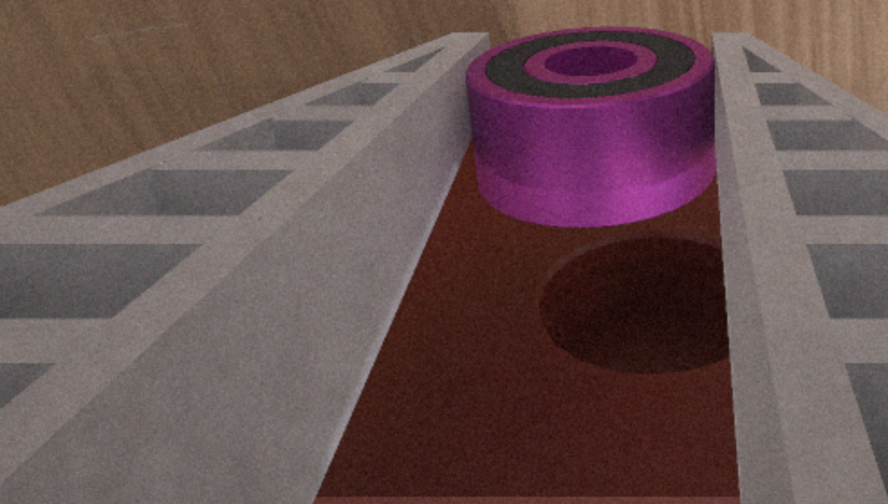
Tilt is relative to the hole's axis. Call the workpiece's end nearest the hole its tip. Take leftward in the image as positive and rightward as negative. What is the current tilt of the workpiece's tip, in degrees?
-1.5°
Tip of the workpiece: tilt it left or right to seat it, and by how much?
Left by 1.5°
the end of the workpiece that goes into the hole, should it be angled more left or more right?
left
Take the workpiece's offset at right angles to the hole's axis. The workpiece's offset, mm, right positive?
-6.9 mm
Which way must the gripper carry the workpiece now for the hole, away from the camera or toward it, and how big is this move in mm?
Toward the camera, 0.7 mm.
